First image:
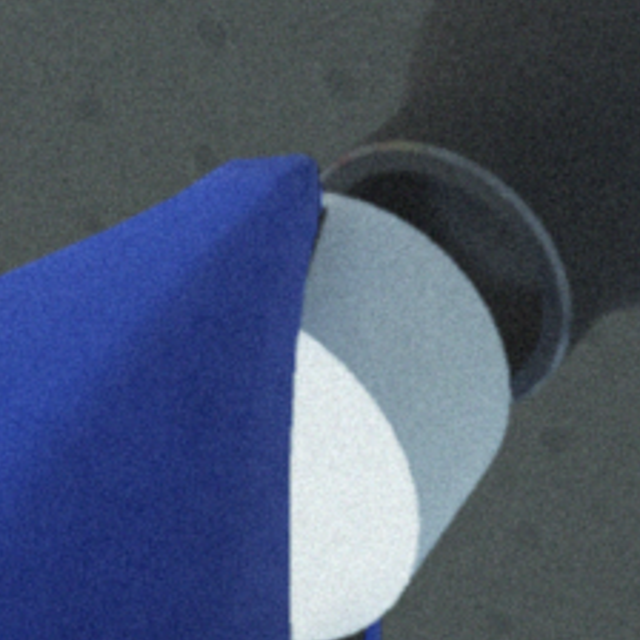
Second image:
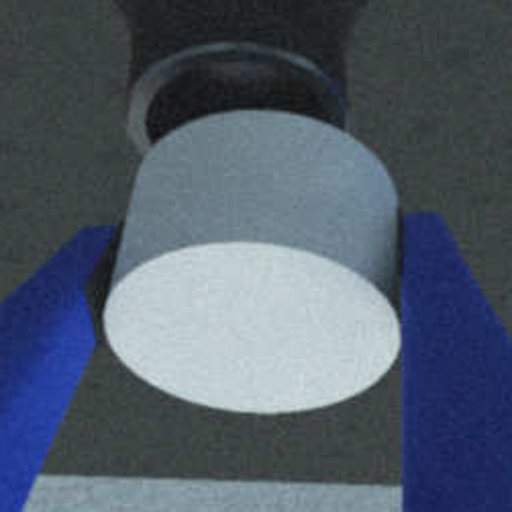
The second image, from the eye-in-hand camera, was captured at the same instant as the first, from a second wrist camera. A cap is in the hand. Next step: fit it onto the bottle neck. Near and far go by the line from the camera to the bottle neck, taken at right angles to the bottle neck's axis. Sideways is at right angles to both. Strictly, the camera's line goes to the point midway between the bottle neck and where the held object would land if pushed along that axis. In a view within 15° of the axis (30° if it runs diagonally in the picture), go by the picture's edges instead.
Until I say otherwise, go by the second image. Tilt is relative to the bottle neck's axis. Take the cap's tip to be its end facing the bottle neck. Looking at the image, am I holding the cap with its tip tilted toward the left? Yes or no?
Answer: No
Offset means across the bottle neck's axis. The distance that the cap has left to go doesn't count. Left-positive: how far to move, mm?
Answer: 3.9 mm
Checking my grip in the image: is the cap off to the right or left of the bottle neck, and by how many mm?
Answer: Right, 3.9 mm
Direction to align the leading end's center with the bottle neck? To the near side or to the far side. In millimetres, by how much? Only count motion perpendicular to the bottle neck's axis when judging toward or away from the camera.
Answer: Near side, 3.9 mm
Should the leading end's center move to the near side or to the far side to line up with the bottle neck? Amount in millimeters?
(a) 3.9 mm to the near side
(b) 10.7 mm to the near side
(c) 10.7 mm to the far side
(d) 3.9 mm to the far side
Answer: a
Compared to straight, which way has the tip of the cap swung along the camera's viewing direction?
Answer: Away from the camera
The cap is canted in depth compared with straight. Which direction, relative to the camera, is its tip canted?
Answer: Away from the camera
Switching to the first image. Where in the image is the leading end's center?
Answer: (340, 360)
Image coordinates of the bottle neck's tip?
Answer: (427, 286)
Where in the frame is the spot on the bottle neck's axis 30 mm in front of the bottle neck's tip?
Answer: (257, 454)
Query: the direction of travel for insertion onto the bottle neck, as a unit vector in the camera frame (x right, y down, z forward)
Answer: [0.45, -0.50, 0.74]
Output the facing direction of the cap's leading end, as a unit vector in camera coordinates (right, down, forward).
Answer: [0.38, -0.45, 0.81]
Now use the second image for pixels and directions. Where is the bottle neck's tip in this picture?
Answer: (238, 129)
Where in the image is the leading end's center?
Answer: (267, 206)
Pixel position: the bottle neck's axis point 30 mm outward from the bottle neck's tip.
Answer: (235, 317)
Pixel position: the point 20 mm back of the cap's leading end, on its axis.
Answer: (254, 329)
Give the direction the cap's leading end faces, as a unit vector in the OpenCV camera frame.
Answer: [0.00, -0.74, 0.67]
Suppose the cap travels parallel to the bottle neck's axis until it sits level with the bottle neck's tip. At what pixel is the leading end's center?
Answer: (267, 148)
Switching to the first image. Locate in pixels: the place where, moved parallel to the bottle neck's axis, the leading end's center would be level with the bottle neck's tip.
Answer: (393, 308)
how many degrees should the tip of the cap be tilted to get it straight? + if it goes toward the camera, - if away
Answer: +7°
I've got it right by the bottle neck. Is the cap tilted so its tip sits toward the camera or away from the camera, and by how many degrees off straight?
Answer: Tip away from the camera, 7°
